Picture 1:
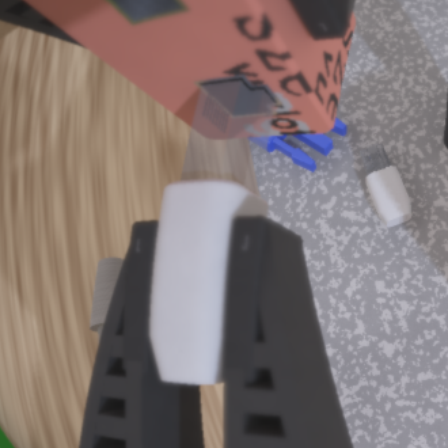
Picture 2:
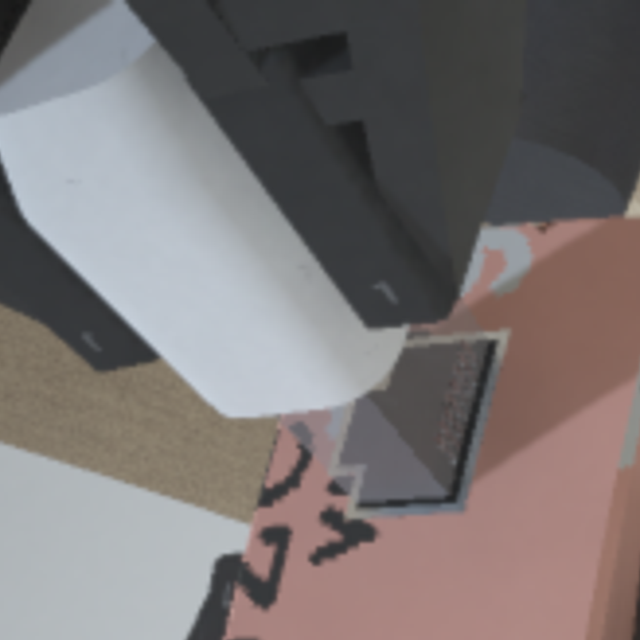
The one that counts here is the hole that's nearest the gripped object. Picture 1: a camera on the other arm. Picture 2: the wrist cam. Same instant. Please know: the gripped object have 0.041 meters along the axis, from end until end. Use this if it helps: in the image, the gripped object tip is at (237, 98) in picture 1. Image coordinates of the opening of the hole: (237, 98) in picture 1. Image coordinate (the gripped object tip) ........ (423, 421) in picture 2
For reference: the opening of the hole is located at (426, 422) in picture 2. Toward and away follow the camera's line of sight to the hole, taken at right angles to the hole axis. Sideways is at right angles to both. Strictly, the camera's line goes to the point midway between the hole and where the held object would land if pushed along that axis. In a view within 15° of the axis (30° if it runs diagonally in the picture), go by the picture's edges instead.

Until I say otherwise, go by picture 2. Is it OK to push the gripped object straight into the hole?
Yes. It's lined up and straight, so slide it straight in.
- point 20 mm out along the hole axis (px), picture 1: (213, 227)
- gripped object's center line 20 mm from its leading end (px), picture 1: (213, 228)
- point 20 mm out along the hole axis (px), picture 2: (296, 248)
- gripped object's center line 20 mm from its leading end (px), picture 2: (292, 247)
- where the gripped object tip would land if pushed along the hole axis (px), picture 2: (424, 422)
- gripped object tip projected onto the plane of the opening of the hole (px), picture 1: (238, 97)
